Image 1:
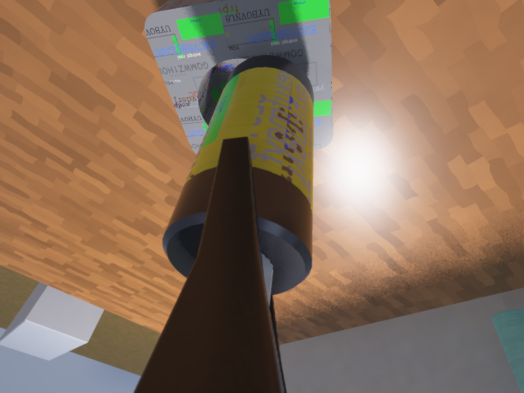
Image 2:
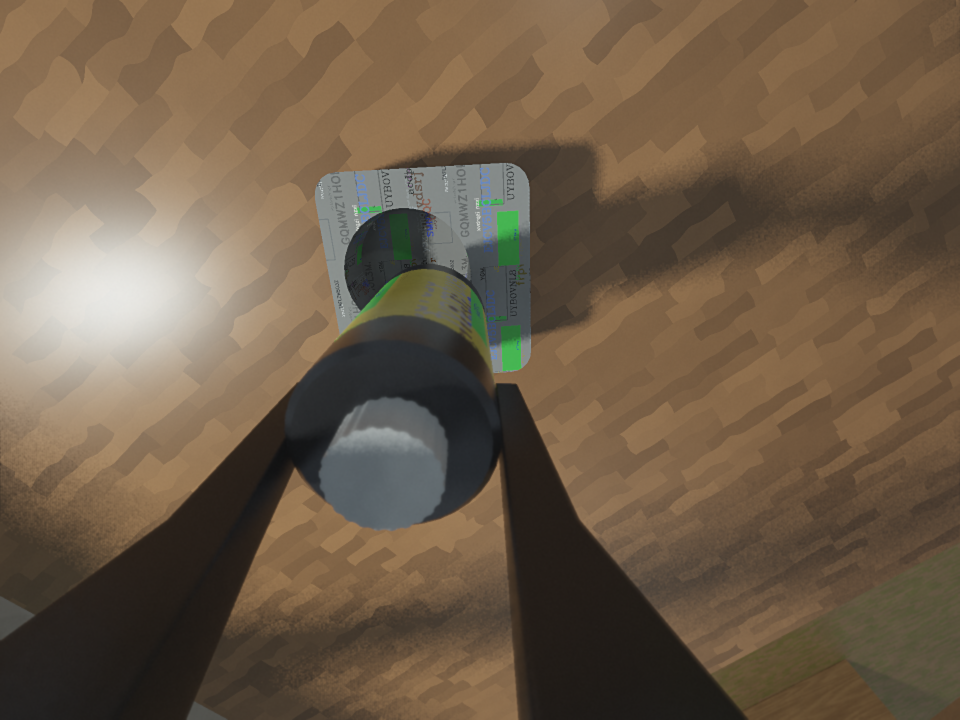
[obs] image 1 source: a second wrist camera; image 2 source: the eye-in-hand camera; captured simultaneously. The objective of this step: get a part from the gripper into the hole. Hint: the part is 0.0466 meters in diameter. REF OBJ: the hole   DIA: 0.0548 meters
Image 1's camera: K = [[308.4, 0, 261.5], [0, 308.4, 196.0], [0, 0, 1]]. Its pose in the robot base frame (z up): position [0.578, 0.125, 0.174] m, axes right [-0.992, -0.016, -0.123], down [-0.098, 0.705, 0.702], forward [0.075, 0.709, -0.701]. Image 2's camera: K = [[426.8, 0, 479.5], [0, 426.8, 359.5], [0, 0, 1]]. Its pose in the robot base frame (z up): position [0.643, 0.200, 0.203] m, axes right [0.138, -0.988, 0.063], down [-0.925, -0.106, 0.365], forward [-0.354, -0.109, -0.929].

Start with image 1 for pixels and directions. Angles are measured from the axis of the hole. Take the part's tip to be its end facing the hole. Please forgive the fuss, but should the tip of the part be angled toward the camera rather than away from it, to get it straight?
No
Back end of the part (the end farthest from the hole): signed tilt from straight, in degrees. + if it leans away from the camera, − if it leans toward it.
2°
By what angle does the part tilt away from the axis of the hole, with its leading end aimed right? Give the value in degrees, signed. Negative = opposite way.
-1
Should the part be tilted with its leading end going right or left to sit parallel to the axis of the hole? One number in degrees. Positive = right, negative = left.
1
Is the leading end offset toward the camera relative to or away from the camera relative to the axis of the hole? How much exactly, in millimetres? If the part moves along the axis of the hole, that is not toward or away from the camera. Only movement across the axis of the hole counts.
toward, 15.4 mm
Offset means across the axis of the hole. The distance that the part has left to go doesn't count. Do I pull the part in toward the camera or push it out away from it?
Push it out away from the camera, 15.4 mm.
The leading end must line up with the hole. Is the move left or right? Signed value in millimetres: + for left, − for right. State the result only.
12.0
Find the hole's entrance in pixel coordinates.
[244, 106]
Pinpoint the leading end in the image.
[269, 98]
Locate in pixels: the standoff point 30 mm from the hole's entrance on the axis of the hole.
[234, 135]
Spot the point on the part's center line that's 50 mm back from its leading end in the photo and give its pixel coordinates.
[256, 160]
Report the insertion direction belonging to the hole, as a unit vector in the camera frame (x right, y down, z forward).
[0.12, -0.70, 0.70]
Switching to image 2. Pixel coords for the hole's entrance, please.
[408, 274]
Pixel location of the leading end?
[431, 317]
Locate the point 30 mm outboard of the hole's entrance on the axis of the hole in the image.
[400, 288]
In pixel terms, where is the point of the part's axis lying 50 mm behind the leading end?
[418, 360]
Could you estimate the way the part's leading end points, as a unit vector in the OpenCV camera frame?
[-0.03, -0.37, 0.93]
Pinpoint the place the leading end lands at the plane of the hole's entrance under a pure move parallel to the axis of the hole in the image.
[432, 311]
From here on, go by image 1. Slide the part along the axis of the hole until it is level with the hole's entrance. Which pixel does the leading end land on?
[271, 88]
